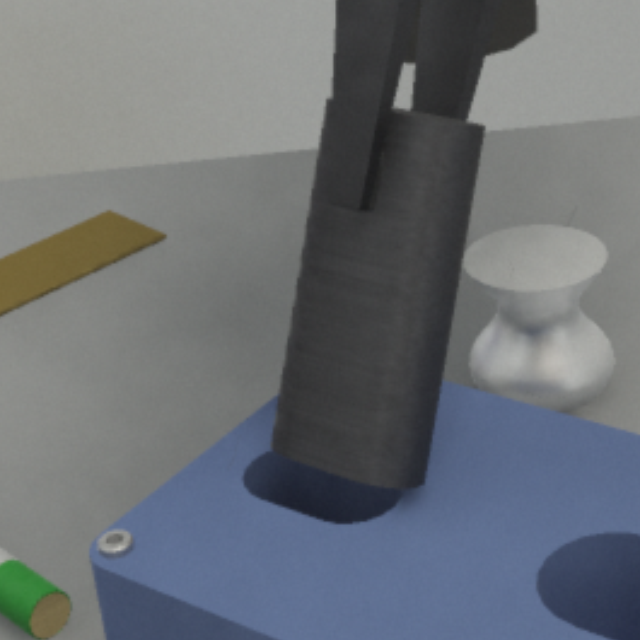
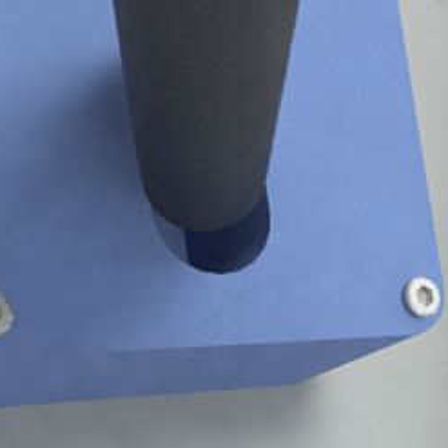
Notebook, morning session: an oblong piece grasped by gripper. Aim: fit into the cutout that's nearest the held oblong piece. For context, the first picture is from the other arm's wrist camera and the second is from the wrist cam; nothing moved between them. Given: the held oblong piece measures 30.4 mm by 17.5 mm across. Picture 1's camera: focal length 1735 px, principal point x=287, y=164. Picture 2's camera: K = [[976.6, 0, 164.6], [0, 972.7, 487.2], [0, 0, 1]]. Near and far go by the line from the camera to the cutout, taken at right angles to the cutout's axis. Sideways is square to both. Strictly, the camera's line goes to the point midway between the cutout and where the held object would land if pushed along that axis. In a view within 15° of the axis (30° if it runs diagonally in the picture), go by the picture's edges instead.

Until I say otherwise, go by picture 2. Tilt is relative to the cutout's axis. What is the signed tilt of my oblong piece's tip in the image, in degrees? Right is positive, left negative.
16.4°
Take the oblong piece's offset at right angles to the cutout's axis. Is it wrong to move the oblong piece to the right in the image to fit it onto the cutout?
No
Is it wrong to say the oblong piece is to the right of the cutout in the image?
Yes
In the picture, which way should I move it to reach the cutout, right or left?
right
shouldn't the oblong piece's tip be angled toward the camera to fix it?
yes
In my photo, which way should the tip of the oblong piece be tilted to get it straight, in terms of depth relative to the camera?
Toward the camera
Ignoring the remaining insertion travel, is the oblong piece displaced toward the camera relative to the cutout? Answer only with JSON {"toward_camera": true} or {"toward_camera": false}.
{"toward_camera": false}
